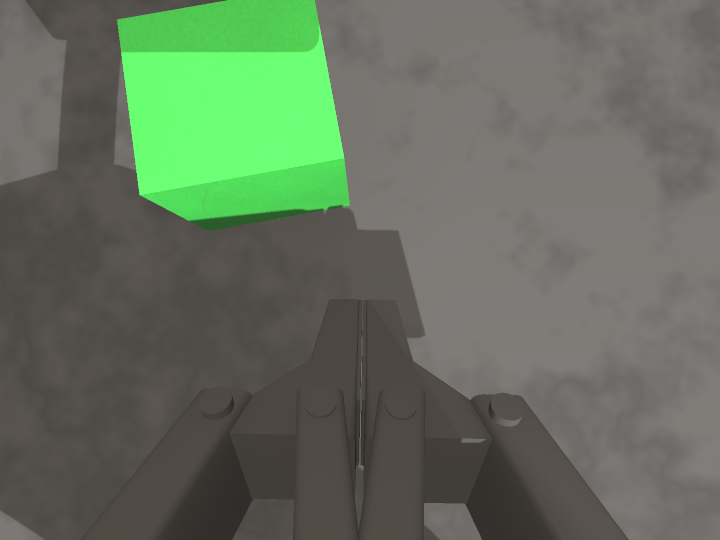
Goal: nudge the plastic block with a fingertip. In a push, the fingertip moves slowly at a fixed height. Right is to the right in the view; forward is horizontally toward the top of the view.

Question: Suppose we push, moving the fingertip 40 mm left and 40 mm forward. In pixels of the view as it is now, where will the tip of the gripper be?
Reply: (185, 156)

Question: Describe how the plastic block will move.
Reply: It slides, and turns clockwise by about 25° (seen from above).
